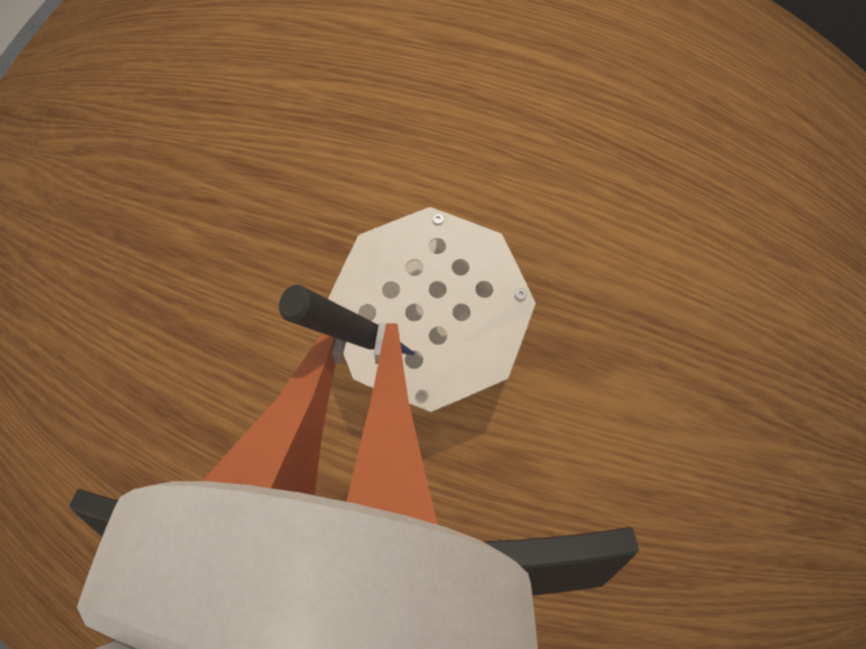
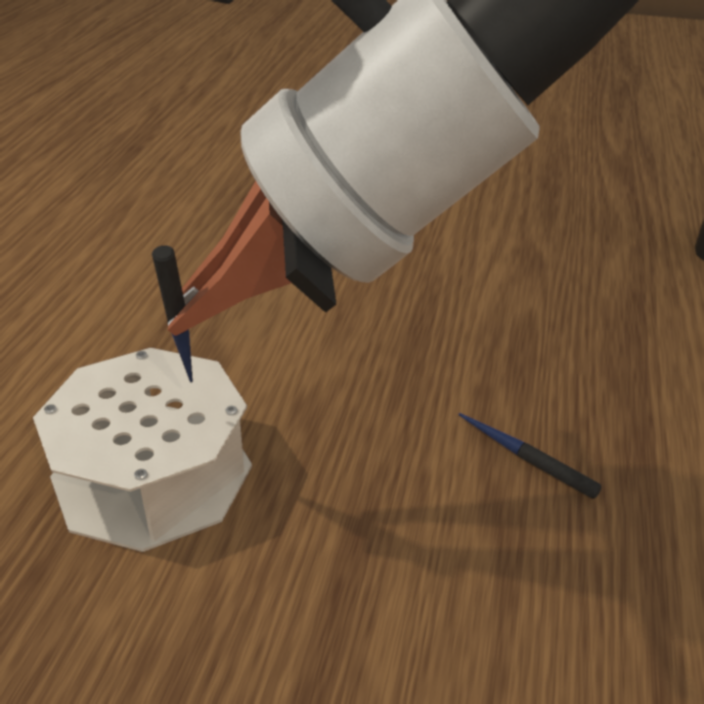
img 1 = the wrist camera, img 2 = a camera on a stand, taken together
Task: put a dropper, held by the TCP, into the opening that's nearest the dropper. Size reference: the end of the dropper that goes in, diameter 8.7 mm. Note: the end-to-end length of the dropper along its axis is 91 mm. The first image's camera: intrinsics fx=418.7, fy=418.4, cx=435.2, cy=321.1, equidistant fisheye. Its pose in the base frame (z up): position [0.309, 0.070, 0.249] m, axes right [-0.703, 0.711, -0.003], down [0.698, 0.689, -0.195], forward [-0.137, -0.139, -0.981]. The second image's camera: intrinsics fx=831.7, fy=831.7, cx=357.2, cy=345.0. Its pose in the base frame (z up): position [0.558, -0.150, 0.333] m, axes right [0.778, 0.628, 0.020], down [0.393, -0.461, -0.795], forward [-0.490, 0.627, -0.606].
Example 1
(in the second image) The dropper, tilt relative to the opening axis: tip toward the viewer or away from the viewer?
away
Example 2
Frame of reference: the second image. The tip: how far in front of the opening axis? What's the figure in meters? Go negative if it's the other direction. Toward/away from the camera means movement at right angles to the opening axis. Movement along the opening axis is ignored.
-0.001
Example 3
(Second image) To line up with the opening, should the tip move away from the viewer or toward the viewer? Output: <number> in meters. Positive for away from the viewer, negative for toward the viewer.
-0.001
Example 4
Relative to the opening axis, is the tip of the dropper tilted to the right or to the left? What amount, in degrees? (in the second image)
3° right
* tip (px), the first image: (412, 353)
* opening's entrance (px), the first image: (414, 359)
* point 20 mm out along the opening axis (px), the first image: (411, 354)
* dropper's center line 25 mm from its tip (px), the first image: (392, 344)
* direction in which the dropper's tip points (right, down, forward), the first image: [0.26, 0.20, 0.94]
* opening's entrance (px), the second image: (196, 418)
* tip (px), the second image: (191, 381)
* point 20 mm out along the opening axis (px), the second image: (192, 388)
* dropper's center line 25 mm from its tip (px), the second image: (184, 350)
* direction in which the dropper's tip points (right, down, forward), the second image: [-0.03, 0.61, 0.79]
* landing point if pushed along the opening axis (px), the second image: (196, 417)
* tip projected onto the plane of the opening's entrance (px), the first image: (415, 359)
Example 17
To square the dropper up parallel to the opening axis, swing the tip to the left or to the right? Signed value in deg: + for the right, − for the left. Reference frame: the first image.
-15
